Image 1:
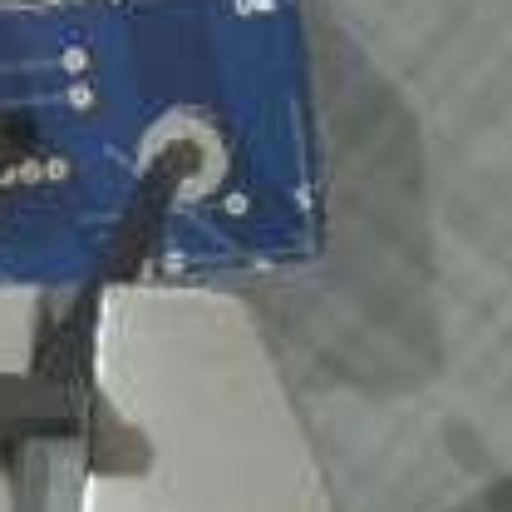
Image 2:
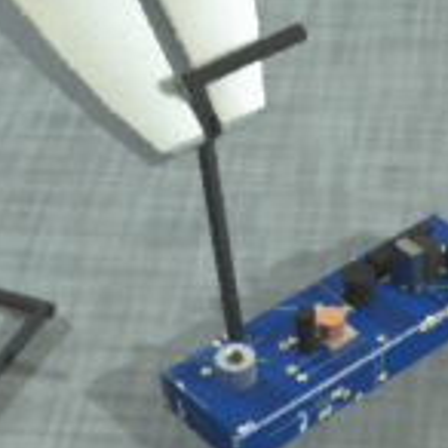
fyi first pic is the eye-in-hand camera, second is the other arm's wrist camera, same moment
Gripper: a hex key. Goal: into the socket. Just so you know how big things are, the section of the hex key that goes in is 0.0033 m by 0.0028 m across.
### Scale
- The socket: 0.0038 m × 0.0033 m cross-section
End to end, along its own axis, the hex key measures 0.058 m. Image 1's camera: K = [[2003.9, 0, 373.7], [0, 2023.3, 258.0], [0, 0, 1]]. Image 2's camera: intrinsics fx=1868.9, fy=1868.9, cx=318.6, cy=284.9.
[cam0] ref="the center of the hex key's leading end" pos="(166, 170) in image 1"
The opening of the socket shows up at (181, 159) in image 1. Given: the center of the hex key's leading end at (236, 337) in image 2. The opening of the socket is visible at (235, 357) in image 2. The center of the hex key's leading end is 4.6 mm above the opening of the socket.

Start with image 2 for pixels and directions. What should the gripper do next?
Tilt the hex key's rear end 2.9 degrees right, pivoting on its leading end. Twist it 7.4 degrees counterclockwise, as seen from its rear end. Then push it straight in.
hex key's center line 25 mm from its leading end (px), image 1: (125, 251)
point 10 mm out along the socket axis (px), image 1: (160, 187)
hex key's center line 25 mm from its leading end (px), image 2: (219, 230)
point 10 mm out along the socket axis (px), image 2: (231, 315)
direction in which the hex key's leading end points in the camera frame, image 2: [0.08, 0.73, 0.68]
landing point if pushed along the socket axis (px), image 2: (237, 356)
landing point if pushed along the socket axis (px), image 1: (175, 157)
